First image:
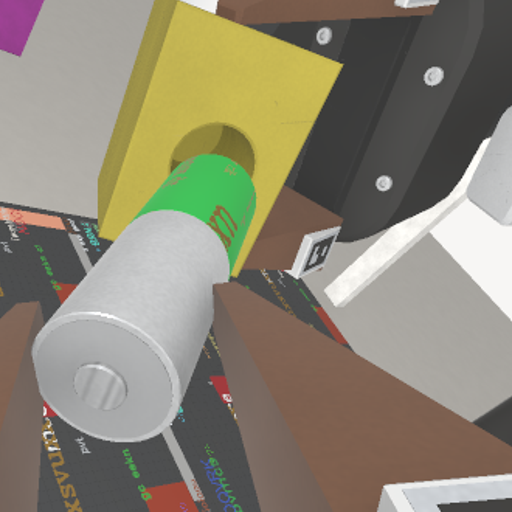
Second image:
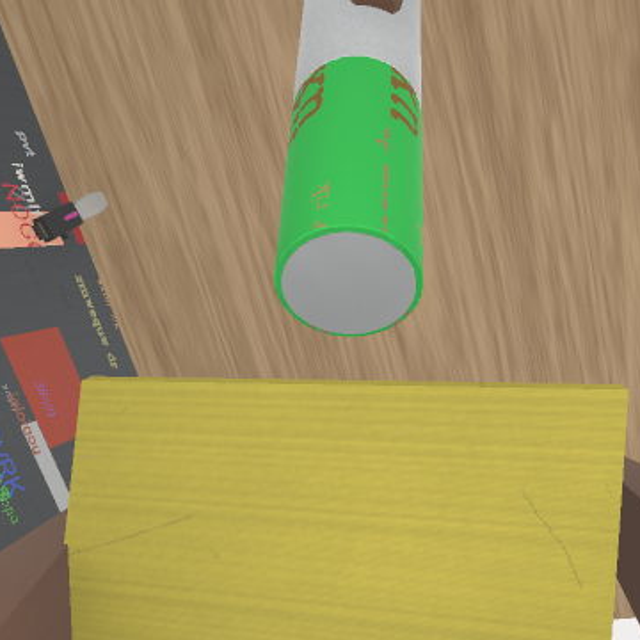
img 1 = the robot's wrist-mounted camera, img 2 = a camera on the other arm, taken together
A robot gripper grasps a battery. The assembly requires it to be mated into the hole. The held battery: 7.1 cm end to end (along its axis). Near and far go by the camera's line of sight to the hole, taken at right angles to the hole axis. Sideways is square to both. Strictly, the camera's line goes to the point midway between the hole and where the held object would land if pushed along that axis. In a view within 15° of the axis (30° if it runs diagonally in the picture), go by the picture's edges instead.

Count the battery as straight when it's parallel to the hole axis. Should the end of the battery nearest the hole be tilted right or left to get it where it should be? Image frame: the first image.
left

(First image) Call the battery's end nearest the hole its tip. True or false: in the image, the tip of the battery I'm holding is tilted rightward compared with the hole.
True

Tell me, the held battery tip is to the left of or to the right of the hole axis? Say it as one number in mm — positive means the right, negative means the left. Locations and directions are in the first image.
-4.2

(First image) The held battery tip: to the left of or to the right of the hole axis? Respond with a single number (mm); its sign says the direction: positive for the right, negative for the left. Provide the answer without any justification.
-4.2
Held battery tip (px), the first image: x=209, y=200
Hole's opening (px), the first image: x=213, y=169
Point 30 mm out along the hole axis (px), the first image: x=238, y=212
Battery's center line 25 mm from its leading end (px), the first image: x=183, y=244
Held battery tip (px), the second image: x=348, y=288
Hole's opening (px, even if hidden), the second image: x=346, y=420
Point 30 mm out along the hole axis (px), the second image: x=365, y=201
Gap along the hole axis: 19.6 mm
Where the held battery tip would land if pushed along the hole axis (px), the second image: x=336, y=426
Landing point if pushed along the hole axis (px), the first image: x=196, y=173

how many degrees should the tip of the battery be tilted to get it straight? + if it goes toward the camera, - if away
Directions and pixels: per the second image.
-21°

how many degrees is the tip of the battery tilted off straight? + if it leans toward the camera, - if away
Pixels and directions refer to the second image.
+21°
